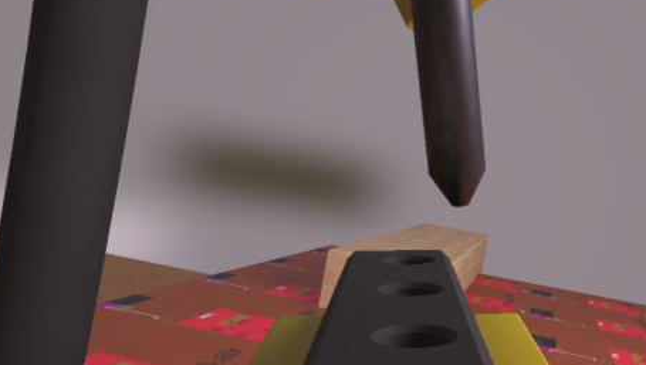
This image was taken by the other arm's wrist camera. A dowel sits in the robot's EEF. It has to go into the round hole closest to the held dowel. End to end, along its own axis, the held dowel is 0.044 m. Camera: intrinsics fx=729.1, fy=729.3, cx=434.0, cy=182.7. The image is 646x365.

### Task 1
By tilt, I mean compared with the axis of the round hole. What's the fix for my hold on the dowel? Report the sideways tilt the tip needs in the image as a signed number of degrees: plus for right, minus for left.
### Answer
-6°
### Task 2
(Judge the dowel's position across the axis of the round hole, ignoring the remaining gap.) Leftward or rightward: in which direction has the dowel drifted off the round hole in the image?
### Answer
Rightward
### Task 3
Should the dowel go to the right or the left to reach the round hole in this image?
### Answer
The left
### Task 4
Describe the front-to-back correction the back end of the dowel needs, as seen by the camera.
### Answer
Leaning away from the camera
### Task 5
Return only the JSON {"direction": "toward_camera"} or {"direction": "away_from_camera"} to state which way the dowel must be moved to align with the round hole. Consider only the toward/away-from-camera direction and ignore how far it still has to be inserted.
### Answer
{"direction": "toward_camera"}
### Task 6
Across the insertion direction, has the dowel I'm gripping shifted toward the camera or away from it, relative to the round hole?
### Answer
It has shifted away from the camera.
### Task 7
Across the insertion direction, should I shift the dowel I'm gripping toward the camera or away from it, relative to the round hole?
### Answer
I should shift it toward the camera.
